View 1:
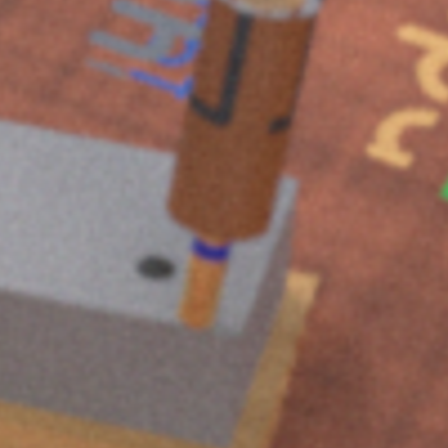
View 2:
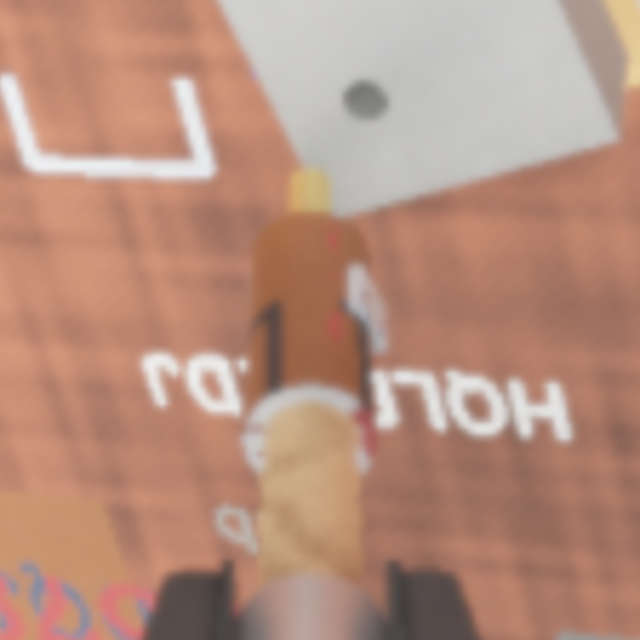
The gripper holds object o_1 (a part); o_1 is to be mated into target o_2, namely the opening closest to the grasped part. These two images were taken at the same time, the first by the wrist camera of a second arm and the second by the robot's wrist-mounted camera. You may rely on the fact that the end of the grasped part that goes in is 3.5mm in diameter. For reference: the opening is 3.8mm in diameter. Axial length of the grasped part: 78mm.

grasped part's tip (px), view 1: (196, 318)
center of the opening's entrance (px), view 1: (155, 268)
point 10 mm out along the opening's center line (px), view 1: (163, 180)
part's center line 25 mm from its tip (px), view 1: (248, 72)
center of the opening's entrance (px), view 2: (365, 100)
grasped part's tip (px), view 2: (310, 184)
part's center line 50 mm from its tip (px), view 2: (310, 611)
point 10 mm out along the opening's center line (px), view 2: (344, 167)
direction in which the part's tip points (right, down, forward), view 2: [0.00, -0.46, 0.89]
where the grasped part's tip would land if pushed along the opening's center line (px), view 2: (312, 178)
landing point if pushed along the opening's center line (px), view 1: (195, 326)
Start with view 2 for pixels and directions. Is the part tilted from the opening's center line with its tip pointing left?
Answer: yes
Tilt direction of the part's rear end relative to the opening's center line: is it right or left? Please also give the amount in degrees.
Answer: right, 10 deg
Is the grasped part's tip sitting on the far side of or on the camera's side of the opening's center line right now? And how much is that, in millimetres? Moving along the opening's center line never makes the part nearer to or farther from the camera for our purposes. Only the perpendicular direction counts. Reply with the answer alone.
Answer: far side, 9 mm
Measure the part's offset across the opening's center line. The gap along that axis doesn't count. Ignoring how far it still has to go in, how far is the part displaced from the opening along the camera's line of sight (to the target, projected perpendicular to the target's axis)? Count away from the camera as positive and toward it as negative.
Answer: +9 mm
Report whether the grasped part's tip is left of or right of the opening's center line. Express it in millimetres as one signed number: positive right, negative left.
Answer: -2
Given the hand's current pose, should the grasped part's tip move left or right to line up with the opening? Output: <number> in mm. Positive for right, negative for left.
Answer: 2
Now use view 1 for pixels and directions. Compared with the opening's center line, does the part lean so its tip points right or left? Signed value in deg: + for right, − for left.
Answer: -6
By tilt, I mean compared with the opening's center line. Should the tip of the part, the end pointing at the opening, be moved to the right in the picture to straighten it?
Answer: Yes
